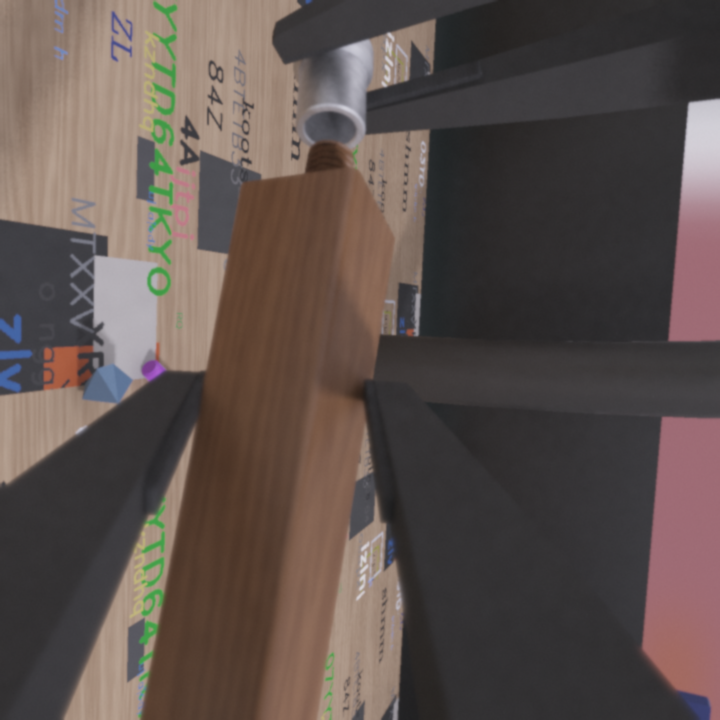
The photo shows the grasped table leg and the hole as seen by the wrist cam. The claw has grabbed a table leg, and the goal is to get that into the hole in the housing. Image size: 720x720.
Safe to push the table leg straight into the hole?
No. Swing the table leg's tail end 5.8 deg to the right, pivoting on its tip. Shift the table leg 0.5 mm to the left and 4.2 mm further from the camera. Then push it straight in.
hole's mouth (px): [330, 130]
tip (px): [331, 154]
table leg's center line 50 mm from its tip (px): [292, 374]
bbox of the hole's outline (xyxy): [304, 112, 355, 148]
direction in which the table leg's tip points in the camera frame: [0.12, -0.92, 0.38]
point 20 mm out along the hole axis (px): [326, 206]
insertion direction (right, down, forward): [0.02, -0.93, 0.38]
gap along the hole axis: 10.0 mm
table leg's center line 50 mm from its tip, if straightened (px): [320, 377]
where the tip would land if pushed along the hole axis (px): [333, 117]
